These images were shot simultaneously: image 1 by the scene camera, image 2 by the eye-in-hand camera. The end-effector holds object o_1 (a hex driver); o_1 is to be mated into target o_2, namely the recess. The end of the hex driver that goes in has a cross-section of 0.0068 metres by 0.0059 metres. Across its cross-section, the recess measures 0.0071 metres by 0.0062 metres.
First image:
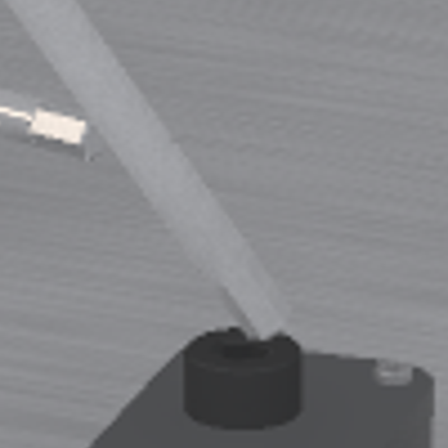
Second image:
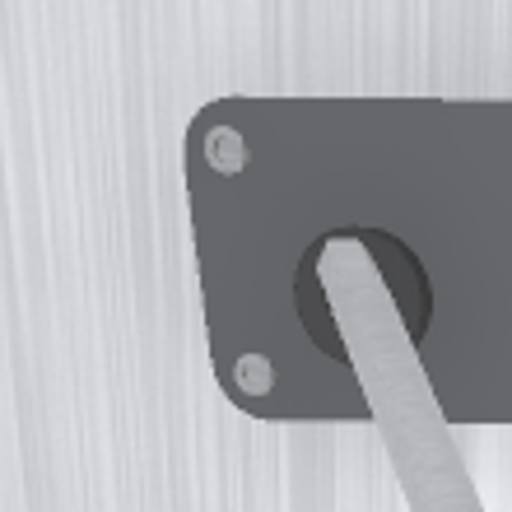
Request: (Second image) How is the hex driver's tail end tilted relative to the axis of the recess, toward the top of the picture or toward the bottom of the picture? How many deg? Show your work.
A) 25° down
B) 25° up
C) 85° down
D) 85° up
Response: Leading end at (345, 264)
30 mm back along its center line: (402, 402)
If it were straight, that would be at (278, 266)
The difference has a component of 139.0 px toward the bottom of the picture
At about 10.88 px/mm, that's 139.0 / 10.88 = 12.8 mm
Its tail end leans asin(12.8 / 30) = 25° that way, so its leading end points toward the top of the picture
Final answer: A
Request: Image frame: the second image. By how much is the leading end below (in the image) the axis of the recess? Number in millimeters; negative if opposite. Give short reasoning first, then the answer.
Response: Leading end at (345, 264), recess at (357, 298)
Gap along the axis ≈ 3.5 mm
Pushed straight in, it lands at (351, 263)
Its miss has a component of 34.9 px toward the top of the picture
Scale that way ≈ 9.53 px/mm
Offset = 34.9 / 9.53 = 3.7 mm
Final answer: -3.7
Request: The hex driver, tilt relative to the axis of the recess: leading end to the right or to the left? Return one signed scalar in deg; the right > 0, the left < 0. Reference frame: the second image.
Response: -20
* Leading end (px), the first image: (271, 324)
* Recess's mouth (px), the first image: (243, 348)
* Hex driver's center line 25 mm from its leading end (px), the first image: (169, 181)
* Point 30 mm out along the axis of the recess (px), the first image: (242, 124)
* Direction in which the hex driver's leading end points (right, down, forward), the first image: [0.52, 0.69, 0.50]
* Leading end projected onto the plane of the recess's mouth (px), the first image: (271, 350)
